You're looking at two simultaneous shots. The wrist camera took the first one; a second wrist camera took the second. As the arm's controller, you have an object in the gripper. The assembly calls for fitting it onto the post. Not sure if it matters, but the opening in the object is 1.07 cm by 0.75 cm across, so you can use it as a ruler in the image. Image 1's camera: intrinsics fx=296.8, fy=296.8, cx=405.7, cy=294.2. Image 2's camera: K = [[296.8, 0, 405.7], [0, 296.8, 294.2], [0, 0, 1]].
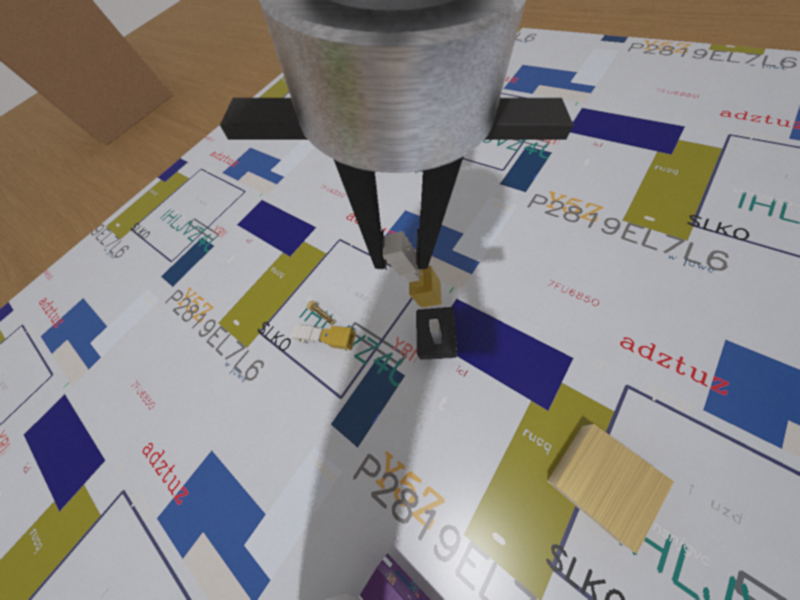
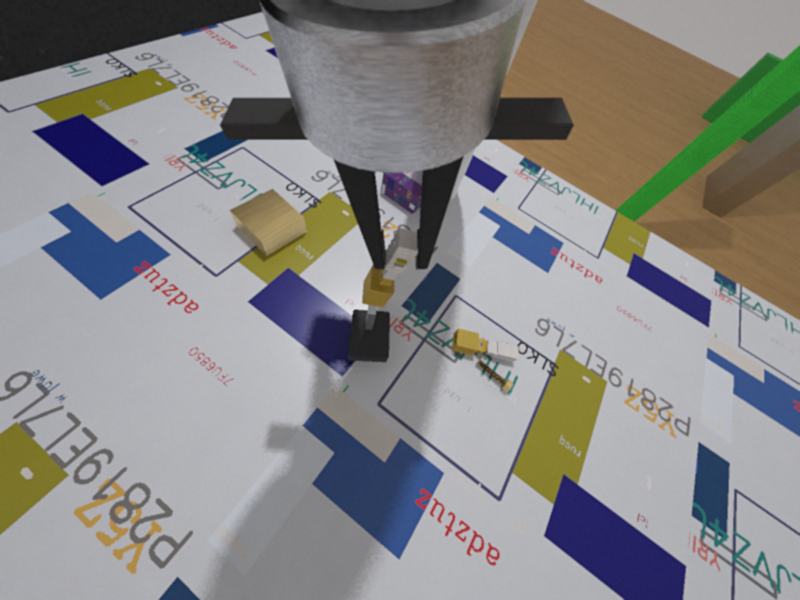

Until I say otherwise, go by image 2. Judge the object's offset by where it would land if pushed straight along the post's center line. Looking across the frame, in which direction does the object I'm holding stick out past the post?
To the left.
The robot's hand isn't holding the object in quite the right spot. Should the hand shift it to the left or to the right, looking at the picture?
It should shift it to the right.
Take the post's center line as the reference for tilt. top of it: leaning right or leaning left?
right
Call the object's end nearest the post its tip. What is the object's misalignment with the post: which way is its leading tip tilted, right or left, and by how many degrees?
Left, 11 degrees
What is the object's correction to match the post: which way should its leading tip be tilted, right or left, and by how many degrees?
Right, 11 degrees
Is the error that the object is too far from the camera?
No
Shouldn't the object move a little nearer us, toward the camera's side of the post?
No
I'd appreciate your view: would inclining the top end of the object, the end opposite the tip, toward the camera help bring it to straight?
Yes
